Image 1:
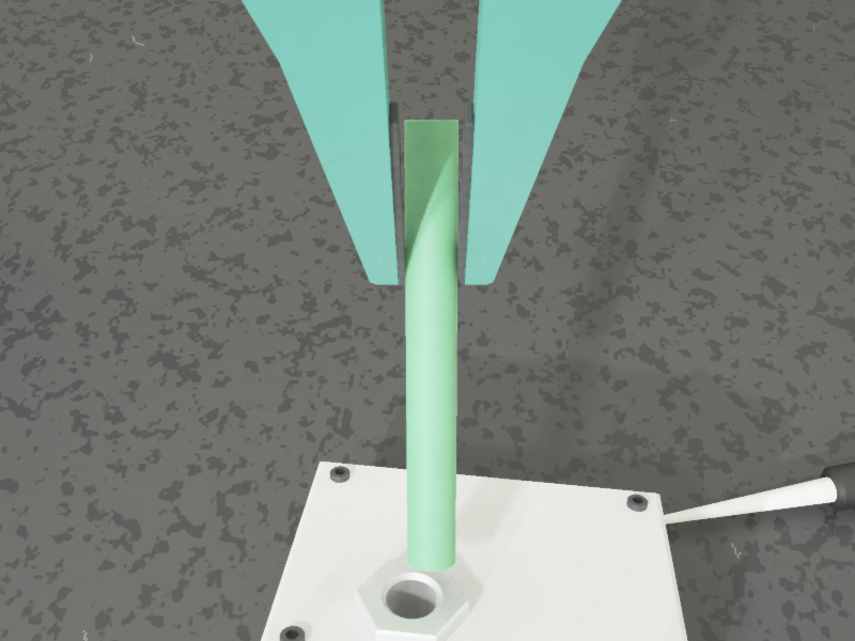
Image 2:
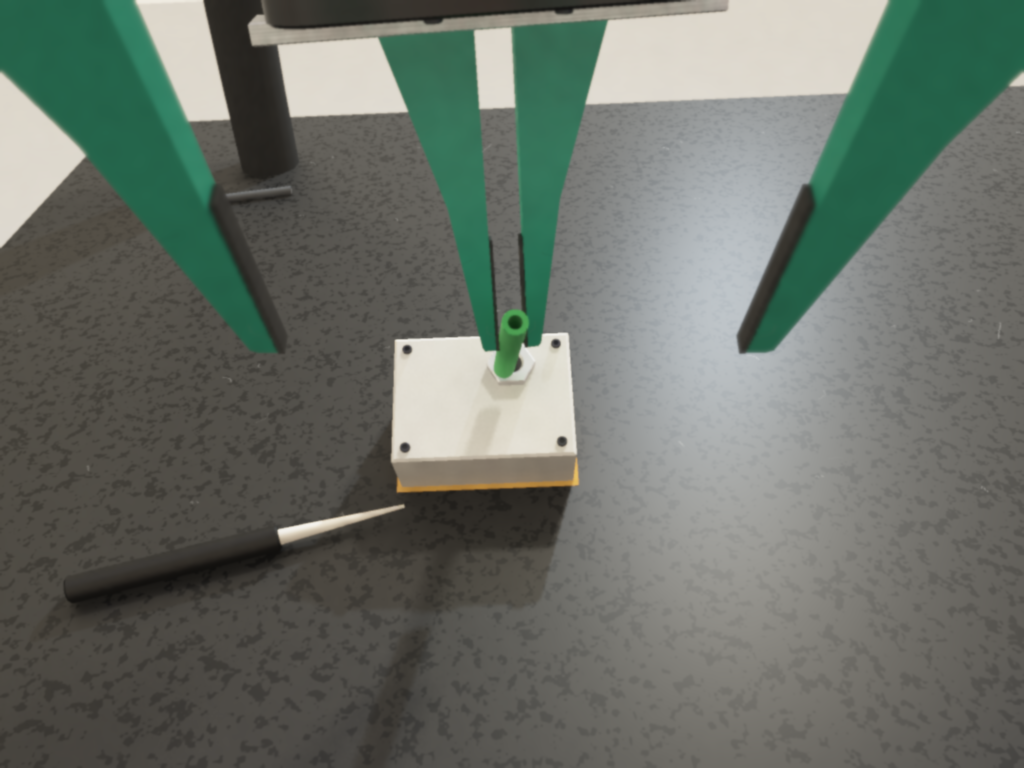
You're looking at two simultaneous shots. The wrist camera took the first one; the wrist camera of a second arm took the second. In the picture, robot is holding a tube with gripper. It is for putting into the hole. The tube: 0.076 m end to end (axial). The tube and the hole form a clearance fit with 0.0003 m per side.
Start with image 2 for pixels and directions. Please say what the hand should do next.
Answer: Tilt the tube's tail end 4° left and 16° farther from the camera, pivoting on its tip. Shift the tube 3 mm right and 5 mm farther from the camera. Then guide it straight in.
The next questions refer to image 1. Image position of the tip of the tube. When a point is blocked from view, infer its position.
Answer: (431, 559)
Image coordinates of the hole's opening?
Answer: (411, 595)
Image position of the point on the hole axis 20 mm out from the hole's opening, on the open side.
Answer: (415, 507)
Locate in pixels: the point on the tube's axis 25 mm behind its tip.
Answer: (431, 425)
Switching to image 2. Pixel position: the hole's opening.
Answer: (510, 362)
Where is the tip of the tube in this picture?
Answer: (503, 367)
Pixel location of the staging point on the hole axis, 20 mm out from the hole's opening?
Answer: (509, 338)
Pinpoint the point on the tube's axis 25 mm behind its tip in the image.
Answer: (507, 355)
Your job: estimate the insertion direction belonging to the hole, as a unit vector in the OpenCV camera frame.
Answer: [0.02, 0.43, 0.90]
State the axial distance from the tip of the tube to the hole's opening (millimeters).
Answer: 4
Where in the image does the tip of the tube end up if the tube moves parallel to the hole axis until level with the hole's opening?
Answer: (504, 372)
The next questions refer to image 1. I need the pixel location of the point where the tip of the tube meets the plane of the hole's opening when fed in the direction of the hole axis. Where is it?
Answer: (430, 577)
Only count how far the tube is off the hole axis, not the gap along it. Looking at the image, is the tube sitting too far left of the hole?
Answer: No
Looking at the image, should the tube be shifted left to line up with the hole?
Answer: Yes
